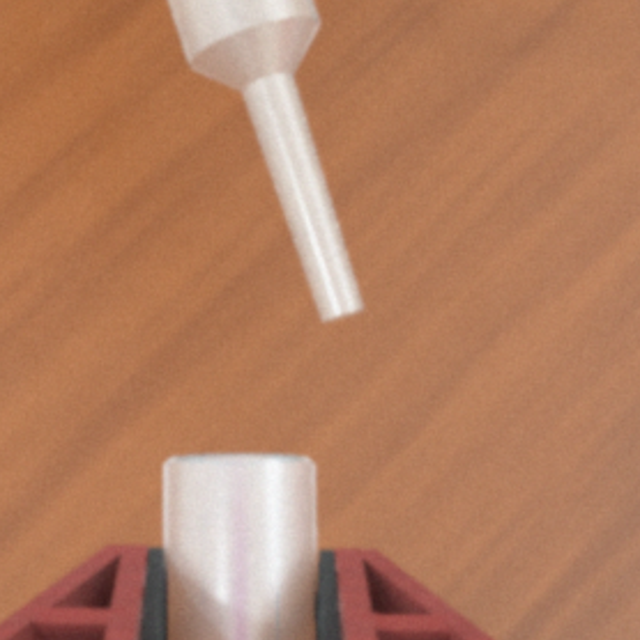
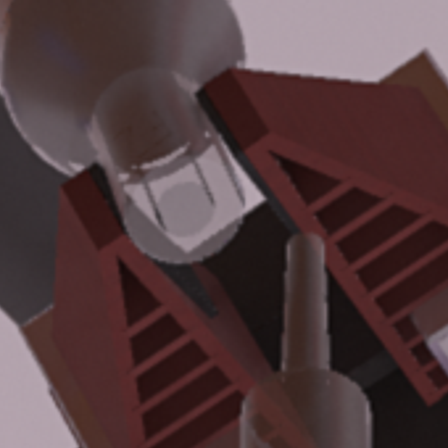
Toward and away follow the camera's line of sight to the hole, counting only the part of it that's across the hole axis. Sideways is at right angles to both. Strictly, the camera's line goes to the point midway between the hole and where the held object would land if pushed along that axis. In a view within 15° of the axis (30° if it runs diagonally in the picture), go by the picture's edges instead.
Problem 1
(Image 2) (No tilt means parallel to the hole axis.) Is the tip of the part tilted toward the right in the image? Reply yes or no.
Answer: yes

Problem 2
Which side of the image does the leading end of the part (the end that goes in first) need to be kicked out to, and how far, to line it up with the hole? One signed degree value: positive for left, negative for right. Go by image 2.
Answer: 16°

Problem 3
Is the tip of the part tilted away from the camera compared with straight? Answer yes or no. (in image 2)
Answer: no

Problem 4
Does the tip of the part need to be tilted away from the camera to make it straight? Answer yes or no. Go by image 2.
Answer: yes

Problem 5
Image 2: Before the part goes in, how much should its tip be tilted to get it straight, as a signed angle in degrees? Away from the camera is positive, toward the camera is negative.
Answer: +5°

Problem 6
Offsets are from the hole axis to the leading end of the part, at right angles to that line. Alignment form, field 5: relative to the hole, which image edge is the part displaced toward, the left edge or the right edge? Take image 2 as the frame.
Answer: Right edge

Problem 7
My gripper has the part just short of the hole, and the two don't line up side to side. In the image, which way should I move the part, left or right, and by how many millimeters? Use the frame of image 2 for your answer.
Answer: Left, 8 mm

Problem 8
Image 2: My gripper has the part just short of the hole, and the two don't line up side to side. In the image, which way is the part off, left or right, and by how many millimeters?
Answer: Right, 8 mm
